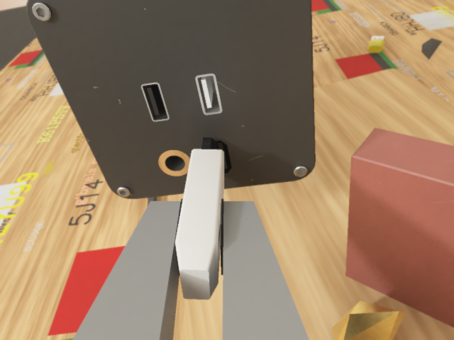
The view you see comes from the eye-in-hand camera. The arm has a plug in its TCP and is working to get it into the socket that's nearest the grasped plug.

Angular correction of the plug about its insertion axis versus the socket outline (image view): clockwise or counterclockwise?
counterclockwise
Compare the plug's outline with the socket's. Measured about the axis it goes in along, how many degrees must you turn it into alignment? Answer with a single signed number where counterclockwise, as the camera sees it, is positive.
+10 degrees
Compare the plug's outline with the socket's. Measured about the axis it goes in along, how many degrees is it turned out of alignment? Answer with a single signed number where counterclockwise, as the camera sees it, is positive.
-10 degrees
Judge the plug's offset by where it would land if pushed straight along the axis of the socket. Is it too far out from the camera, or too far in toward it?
Too far in toward the camera, 2.6 mm.
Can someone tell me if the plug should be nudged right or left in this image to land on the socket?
It should be nudged right.
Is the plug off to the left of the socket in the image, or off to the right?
It's off to the left.
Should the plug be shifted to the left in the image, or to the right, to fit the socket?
It should be shifted to the right.
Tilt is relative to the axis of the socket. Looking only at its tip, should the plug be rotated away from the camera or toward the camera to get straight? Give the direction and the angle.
Away from the camera, 2°
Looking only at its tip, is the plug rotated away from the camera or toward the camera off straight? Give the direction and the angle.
Toward the camera, 2°
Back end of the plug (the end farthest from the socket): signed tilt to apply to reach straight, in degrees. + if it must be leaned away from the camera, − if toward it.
-2°
